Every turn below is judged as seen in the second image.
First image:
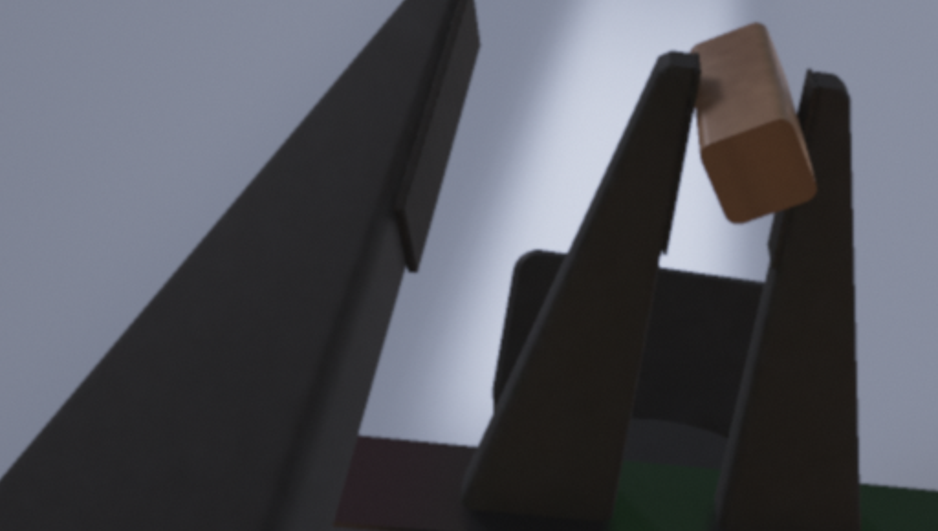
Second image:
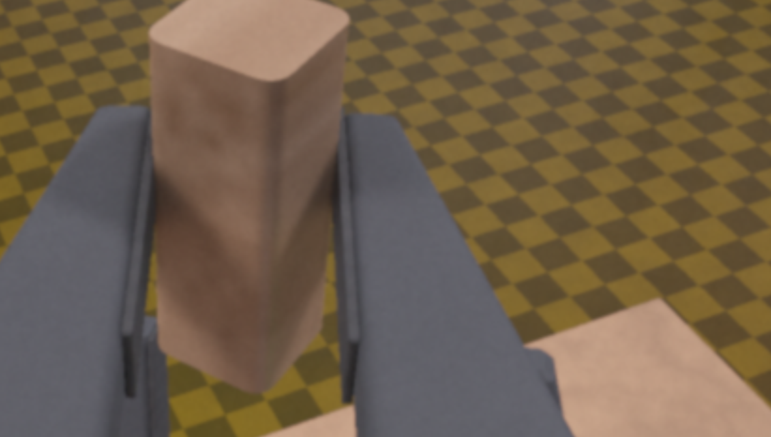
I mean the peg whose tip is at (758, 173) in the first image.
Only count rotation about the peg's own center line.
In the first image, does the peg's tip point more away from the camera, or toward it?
Toward
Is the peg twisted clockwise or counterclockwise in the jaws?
Clockwise
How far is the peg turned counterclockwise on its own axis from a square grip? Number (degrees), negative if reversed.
-30.8
